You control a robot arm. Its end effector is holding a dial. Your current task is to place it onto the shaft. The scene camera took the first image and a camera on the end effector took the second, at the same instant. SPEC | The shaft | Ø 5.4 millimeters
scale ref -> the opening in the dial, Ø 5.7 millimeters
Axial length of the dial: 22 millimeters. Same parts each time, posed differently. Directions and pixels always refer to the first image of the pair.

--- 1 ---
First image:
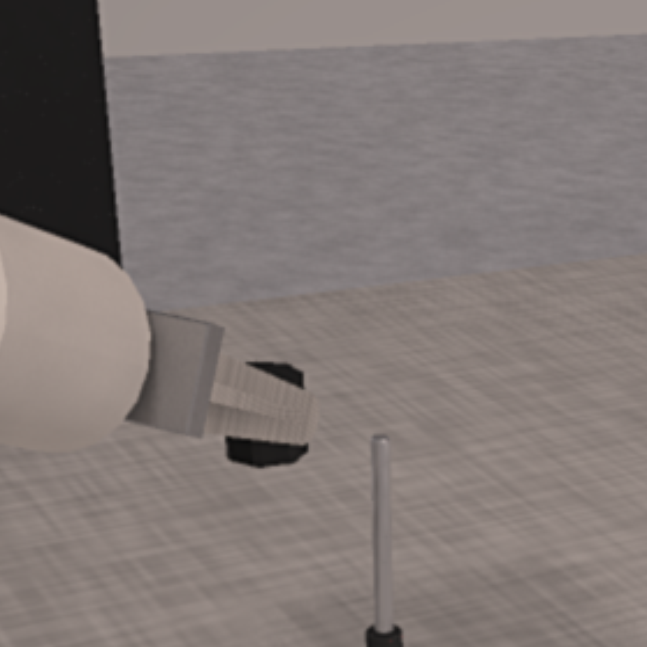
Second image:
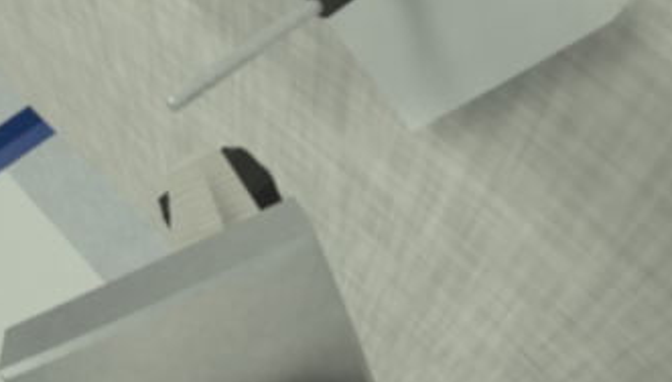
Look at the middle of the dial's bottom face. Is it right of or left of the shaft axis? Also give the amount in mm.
30 mm left

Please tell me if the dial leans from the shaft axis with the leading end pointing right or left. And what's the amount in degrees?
1° right

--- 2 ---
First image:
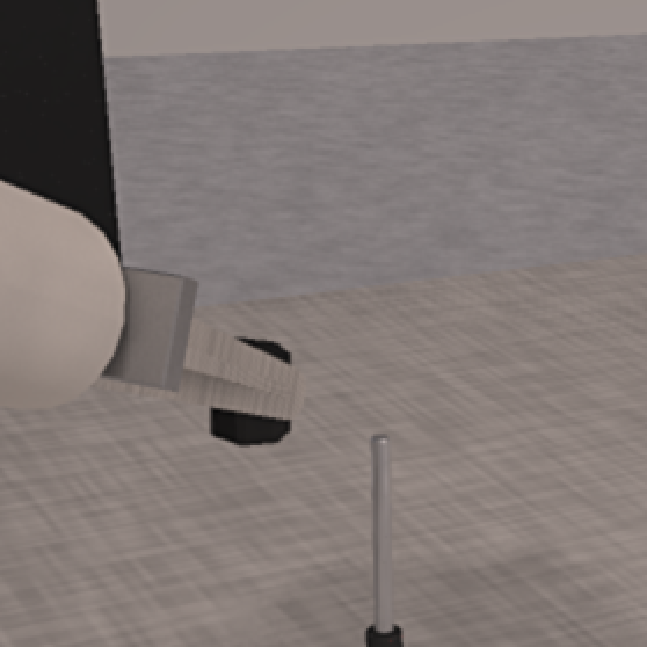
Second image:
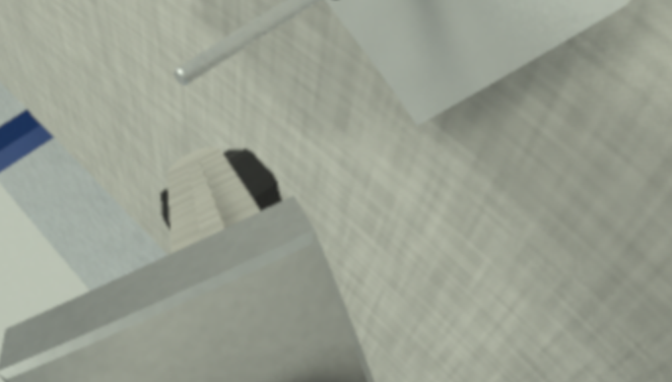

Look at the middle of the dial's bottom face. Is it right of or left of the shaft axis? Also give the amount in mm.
34 mm left

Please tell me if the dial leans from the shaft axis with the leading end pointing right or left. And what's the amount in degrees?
2° left

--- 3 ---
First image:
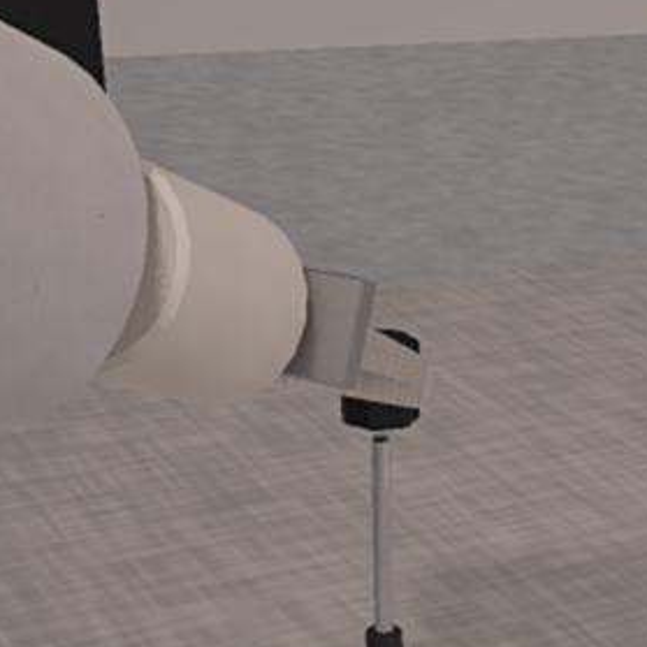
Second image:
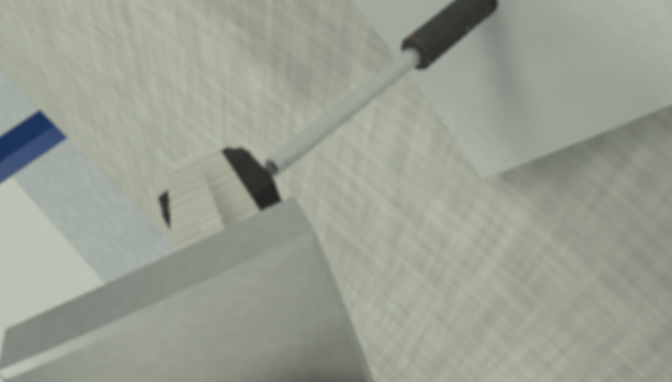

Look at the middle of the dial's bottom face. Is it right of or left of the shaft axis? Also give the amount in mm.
0 mm

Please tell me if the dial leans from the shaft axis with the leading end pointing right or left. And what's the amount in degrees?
0°

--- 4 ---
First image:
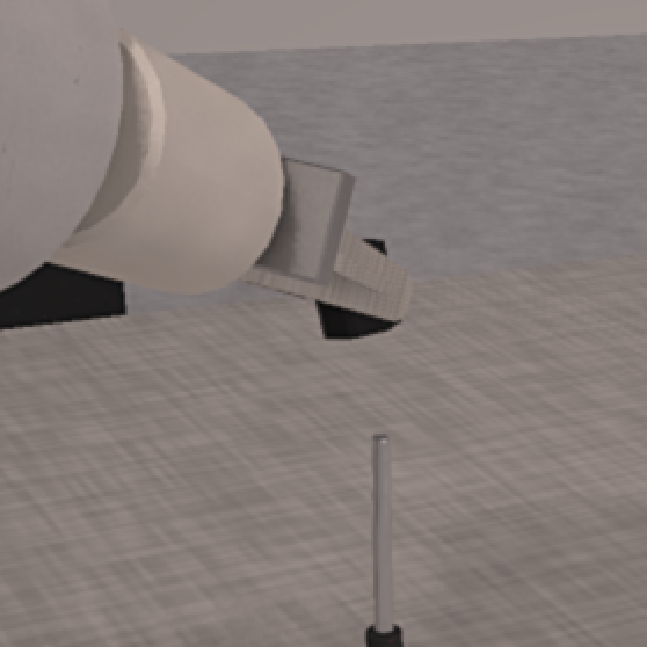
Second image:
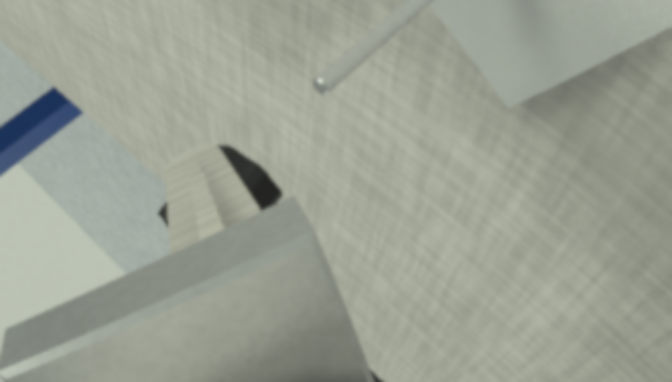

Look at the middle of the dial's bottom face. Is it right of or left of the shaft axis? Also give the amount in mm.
4 mm left

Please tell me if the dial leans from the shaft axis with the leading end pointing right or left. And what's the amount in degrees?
11° right

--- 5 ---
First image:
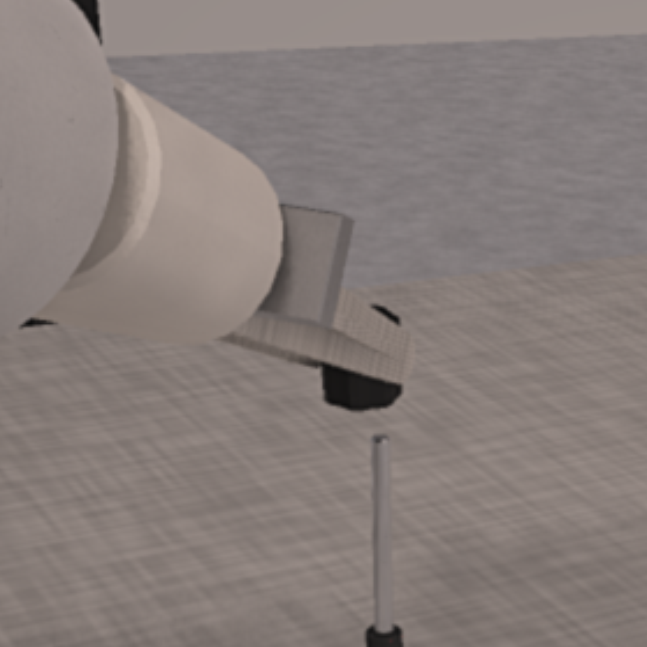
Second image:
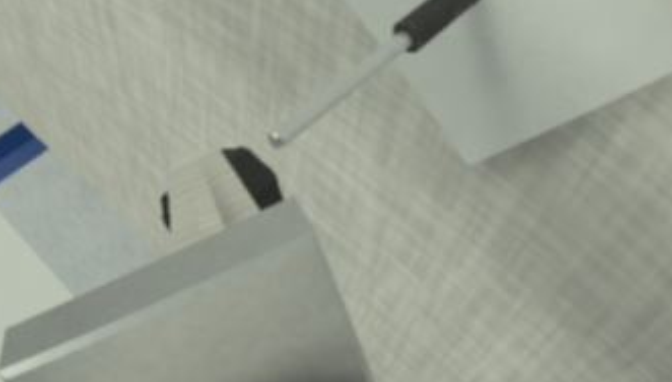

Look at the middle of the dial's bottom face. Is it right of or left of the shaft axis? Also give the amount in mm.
5 mm left

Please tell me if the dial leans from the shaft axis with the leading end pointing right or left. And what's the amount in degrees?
1° right
